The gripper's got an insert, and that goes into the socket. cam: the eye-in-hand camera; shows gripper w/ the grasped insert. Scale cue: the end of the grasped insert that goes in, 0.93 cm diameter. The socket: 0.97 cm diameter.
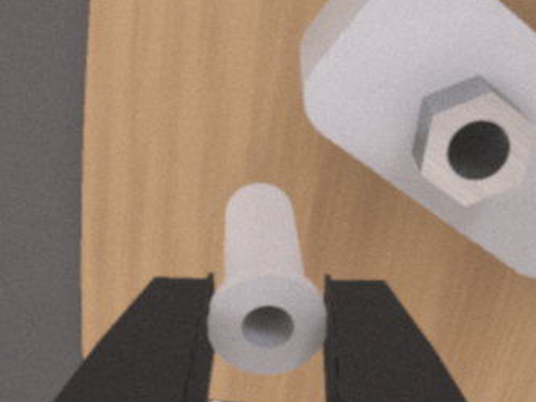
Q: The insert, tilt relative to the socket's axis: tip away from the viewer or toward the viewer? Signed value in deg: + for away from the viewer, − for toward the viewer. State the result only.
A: 2
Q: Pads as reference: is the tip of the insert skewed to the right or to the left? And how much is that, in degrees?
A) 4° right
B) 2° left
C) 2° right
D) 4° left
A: D
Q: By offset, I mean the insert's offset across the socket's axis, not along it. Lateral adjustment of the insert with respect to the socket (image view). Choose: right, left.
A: Right
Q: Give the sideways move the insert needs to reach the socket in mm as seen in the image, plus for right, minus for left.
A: +32.5 mm
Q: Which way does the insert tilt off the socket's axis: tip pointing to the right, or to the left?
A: left
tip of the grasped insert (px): [259, 214]
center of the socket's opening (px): [478, 150]
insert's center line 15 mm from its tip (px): [263, 267]
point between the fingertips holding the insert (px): [269, 305]
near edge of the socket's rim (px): [473, 121]
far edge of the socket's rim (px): [484, 179]
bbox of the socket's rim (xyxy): [447, 120, 509, 180]
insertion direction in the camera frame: [-0.01, -0.34, 0.94]
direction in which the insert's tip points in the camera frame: [-0.07, -0.28, 0.96]
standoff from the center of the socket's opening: 6.4 mm
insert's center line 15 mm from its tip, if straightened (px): [255, 273]
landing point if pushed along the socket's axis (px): [260, 193]
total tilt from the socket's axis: 5°
